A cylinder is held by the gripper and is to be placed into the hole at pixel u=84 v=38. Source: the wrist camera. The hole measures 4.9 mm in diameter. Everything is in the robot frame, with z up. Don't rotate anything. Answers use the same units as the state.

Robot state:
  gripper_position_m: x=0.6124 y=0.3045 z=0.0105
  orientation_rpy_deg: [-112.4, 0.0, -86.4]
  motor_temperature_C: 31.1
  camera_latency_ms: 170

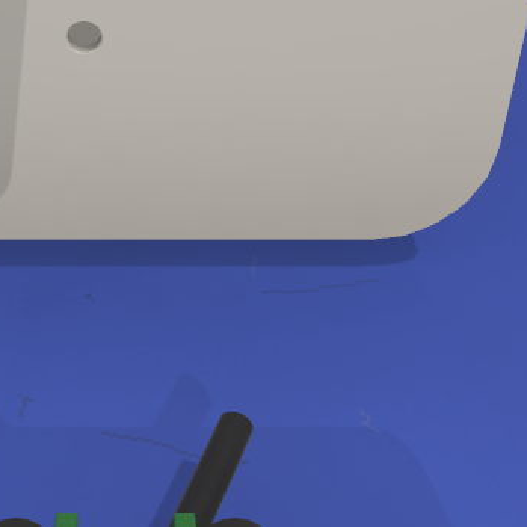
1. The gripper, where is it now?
x=0.6124 y=0.3045 z=0.0105
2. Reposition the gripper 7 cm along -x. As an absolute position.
x=0.5424 y=0.3045 z=0.0105
